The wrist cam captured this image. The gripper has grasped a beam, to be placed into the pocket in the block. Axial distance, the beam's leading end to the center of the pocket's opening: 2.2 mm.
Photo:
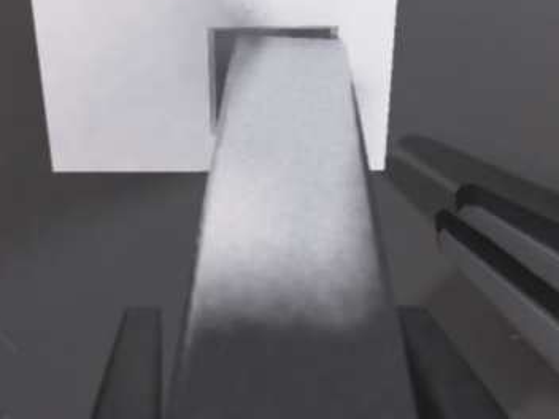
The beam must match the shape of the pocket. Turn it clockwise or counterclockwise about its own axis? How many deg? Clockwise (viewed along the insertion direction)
Counterclockwise, 1°
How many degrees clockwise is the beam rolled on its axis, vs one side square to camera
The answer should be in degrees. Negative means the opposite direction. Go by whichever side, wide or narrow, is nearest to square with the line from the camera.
1
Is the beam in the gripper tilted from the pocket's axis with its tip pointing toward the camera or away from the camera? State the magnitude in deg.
Away, 7°
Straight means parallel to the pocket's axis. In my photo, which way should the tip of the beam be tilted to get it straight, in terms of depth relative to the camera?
Toward the camera
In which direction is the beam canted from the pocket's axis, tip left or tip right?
Right
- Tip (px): (288, 89)
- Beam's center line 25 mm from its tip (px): (288, 165)
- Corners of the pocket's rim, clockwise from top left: (214, 33), (331, 31), (327, 129), (216, 130)
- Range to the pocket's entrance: 14.0 cm
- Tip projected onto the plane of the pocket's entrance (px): (287, 82)
